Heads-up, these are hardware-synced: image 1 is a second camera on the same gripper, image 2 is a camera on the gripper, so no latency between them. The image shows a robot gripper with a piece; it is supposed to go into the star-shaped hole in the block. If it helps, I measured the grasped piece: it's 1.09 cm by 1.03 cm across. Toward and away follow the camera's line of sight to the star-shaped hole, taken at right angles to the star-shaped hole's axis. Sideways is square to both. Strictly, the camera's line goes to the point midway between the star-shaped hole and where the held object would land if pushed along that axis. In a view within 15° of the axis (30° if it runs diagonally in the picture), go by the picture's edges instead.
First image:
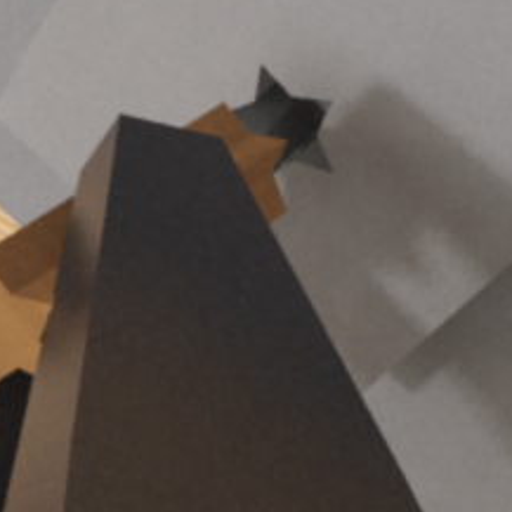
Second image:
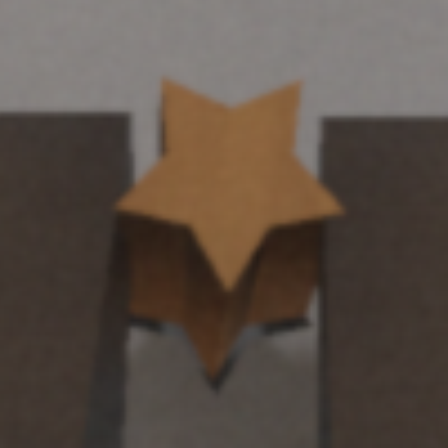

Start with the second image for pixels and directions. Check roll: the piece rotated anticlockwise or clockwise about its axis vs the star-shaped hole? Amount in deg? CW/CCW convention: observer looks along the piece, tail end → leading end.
0 degrees

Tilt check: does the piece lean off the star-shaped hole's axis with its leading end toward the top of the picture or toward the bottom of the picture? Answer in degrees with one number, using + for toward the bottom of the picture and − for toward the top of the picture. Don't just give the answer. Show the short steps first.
Leading end at (213, 282)
30 mm back along its center line: (229, 180)
If it were straight, that would be at (202, 242)
The difference has a component of 62.5 px toward the top of the picture
At about 20.94 px/mm, that's 62.5 / 20.94 = 3.0 mm
Its tail end leans asin(3.0 / 30) = 6° that way, so its leading end points toward the bottom of the picture
Answer: +6

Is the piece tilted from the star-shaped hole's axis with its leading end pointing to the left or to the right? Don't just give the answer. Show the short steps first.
Leading end at (213, 282)
30 mm back along its center line: (229, 180)
If it were straight, that would be at (202, 242)
The difference has a component of 27.0 px to the right
At about 21.01 px/mm, that's 27.0 / 21.01 = 1.3 mm
Its tail end leans asin(1.3 / 30) = 2° that way, so its leading end points to the left
Answer: Left
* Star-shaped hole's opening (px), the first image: (282, 126)
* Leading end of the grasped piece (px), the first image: (241, 163)
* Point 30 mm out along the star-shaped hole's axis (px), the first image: (100, 302)
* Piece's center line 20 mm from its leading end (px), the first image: (103, 259)
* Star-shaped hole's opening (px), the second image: (217, 293)
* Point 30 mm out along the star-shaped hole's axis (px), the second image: (206, 257)
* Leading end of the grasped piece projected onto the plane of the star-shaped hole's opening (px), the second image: (216, 290)
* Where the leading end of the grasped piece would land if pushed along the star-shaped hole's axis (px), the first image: (280, 126)

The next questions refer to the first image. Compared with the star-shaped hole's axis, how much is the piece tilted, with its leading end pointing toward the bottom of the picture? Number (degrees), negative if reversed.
+6

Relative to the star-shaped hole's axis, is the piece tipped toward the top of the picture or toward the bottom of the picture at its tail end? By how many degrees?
6 degrees up

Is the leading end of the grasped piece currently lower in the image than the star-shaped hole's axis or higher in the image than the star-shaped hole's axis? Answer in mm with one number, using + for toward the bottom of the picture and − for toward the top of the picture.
-0.2
